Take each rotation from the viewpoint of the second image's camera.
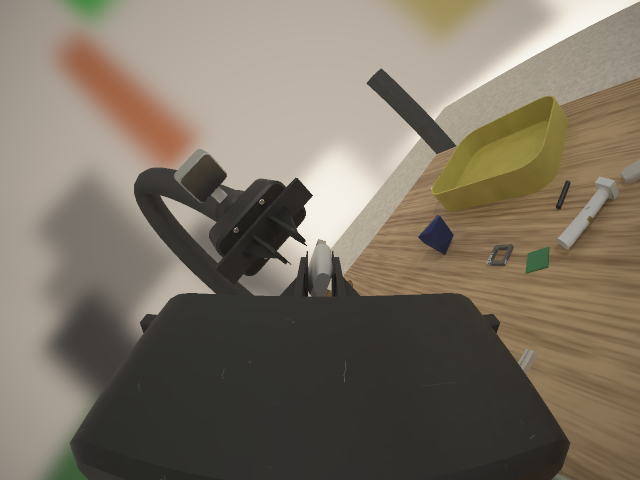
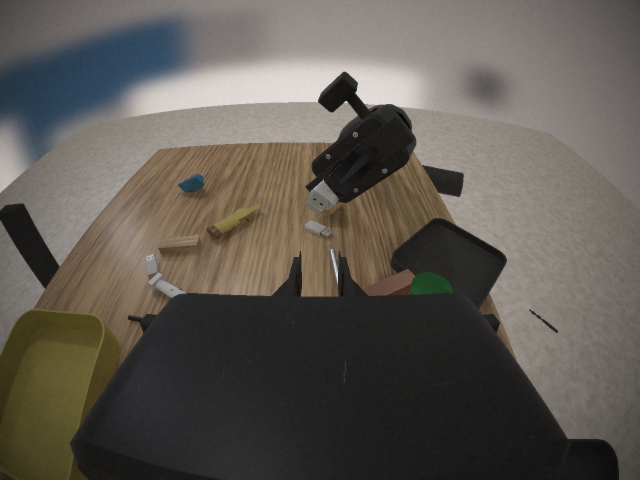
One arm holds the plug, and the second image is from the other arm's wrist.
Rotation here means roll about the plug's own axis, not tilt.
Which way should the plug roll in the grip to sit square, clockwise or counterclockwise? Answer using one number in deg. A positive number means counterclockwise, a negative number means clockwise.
-18
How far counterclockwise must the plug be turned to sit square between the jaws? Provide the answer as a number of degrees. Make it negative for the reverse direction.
-18
